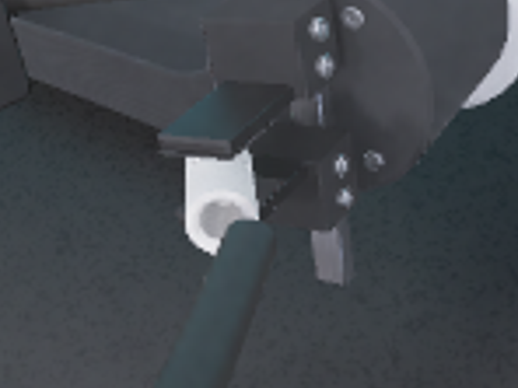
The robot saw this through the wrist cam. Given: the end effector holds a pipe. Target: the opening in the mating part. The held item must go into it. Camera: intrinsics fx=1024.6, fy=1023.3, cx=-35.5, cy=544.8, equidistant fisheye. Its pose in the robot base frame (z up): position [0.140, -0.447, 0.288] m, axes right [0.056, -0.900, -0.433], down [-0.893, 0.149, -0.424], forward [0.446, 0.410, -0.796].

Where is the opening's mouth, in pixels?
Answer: [222, 222]
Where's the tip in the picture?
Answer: [249, 243]
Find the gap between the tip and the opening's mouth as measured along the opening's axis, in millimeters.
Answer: 30.0 mm
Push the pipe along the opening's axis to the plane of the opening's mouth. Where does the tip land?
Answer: [240, 155]
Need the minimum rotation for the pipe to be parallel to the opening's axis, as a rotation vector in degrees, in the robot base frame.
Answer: [3, -6, 11]
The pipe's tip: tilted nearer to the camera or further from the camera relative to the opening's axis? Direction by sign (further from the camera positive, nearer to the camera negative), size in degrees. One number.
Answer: 4
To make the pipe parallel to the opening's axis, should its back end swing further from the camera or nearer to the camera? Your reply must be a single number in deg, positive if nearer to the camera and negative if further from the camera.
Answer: -4
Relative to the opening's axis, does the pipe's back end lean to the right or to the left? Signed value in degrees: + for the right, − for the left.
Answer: -13
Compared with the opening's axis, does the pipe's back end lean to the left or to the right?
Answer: left
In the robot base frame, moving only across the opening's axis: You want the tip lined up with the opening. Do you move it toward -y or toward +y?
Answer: +y
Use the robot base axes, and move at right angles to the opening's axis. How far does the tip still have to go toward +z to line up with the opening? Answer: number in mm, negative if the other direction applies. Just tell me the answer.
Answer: -11.5
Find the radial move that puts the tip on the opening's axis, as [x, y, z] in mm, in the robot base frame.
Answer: [-3.5, 6.7, -11.5]
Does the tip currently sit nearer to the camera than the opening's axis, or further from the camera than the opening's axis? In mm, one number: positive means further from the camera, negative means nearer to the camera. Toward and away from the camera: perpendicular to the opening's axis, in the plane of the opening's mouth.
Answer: -13.1
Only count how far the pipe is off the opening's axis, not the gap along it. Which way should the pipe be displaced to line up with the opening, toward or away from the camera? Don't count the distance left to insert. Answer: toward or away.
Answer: away
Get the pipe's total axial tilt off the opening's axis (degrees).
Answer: 13 deg
